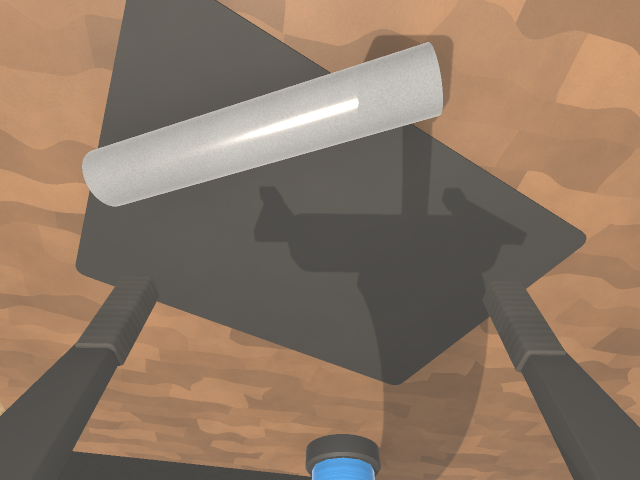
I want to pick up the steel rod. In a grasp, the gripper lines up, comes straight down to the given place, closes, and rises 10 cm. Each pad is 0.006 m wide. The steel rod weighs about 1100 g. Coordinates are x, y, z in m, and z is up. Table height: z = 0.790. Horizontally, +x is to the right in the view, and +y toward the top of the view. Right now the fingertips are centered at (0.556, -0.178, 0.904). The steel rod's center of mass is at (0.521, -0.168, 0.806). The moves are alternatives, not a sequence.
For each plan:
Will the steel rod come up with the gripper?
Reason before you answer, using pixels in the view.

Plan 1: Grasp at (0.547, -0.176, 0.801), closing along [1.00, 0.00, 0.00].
Open fingertips: (215, 145) and (398, 147)
Their height above the table: 0.011 m
Way in: a finger hits the steel rod at (187, 164).
Answer: No

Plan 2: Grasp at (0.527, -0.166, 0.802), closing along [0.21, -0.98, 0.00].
Open fingertips: (234, 17) and (292, 206)
Their height above the table: 0.012 m
Way in: clear.
The fingers overlap it by 0.020 m from their tips.
Width at the pads: 0.031 m
Once gripped, the pads press on it about 5° from head-on.
Weight: about 1100 g
Center of mass: (255, 134), 0.006 m horizontally from the middle of where it's gripped
The pads can hold that.
Answer: Yes
